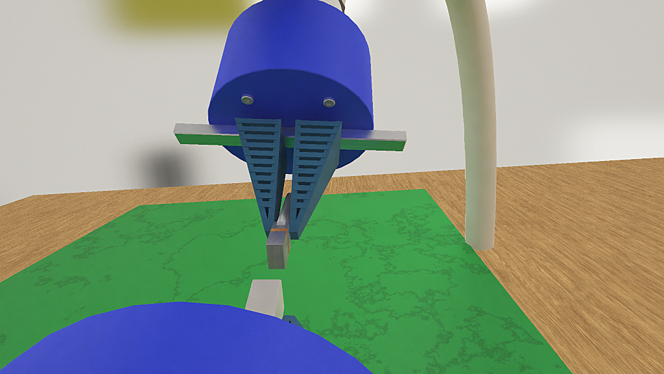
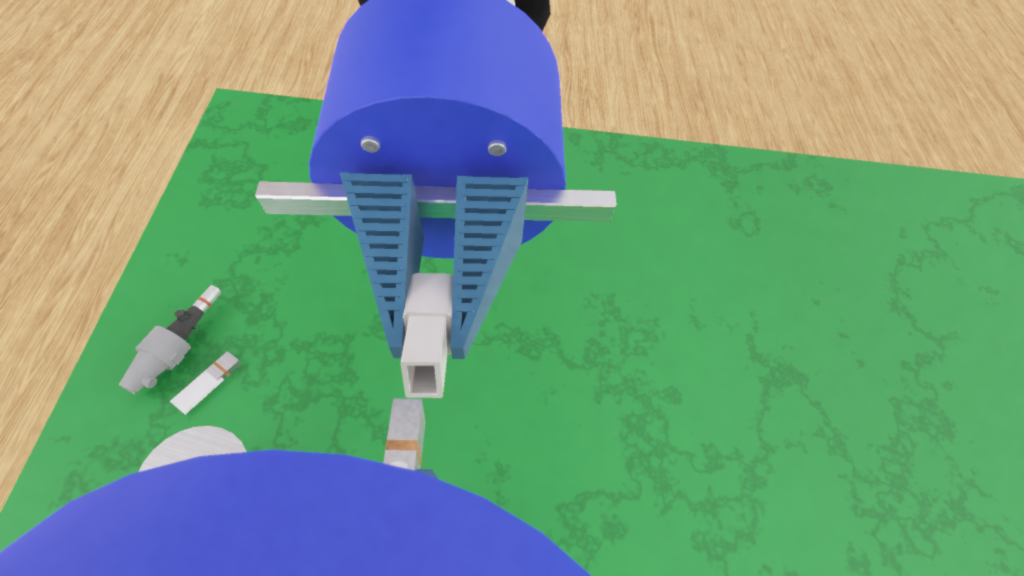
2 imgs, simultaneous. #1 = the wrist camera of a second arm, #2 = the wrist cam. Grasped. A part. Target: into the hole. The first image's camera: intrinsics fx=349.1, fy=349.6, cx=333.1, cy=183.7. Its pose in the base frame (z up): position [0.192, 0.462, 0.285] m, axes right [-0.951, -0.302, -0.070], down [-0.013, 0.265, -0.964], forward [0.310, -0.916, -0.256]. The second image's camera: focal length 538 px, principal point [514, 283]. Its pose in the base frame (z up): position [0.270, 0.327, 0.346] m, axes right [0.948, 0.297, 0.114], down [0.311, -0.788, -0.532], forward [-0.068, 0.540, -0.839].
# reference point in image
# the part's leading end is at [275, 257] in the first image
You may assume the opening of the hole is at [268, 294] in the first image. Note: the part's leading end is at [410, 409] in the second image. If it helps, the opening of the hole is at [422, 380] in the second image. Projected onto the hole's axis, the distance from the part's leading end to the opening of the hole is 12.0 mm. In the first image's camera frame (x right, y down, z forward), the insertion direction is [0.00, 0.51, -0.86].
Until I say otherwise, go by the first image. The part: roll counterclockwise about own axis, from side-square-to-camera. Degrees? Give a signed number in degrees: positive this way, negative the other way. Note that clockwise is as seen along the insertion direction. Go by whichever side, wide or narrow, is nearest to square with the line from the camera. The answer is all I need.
-18

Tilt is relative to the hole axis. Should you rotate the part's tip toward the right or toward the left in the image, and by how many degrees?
Toward the right, 3°
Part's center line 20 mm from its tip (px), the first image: [283, 229]

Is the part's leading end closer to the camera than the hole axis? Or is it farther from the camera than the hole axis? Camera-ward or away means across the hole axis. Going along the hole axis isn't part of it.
Closer

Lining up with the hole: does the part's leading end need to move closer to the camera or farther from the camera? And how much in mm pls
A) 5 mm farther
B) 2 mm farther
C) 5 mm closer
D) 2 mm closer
A
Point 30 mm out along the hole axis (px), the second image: [405, 499]

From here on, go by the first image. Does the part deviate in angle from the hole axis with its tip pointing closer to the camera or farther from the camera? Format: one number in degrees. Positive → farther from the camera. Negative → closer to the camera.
-9
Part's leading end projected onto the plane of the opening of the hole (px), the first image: [270, 283]
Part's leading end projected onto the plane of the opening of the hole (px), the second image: [416, 366]
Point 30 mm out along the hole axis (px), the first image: [280, 235]
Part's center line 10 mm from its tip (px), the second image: [404, 453]
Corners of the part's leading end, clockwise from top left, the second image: [394, 398], [421, 399], [424, 419], [399, 418]
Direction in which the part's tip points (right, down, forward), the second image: [0.00, -0.78, 0.62]
